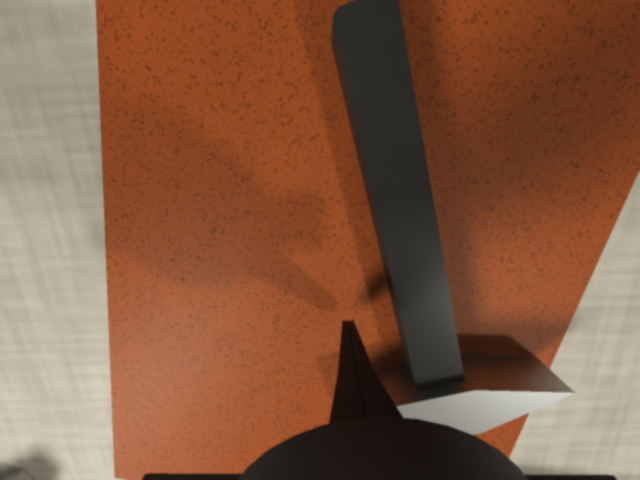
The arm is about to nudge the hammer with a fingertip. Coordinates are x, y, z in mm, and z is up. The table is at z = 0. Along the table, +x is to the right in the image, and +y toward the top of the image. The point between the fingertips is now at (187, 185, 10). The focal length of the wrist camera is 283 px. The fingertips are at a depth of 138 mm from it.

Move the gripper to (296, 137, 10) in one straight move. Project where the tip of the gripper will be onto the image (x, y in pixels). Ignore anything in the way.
(552, 407)

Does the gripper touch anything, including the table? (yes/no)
yes

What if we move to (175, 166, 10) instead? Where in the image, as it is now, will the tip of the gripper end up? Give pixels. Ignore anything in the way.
(323, 357)
